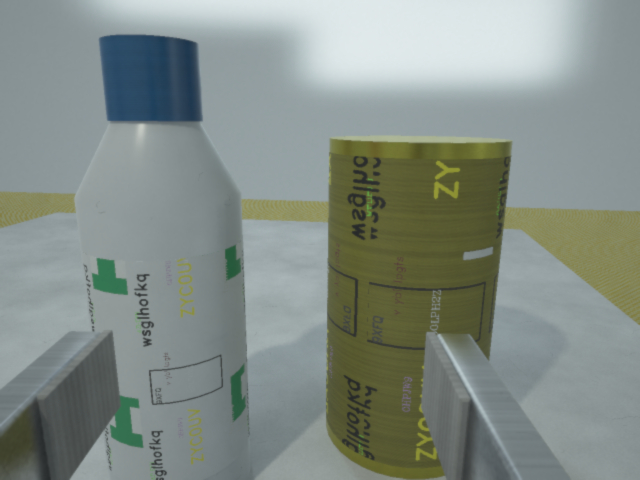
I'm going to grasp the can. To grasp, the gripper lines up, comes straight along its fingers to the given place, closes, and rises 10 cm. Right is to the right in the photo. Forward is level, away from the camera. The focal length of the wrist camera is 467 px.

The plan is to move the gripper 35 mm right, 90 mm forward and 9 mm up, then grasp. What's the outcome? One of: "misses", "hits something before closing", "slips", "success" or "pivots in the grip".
hits something before closing

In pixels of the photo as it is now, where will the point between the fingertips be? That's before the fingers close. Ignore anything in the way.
(381, 231)
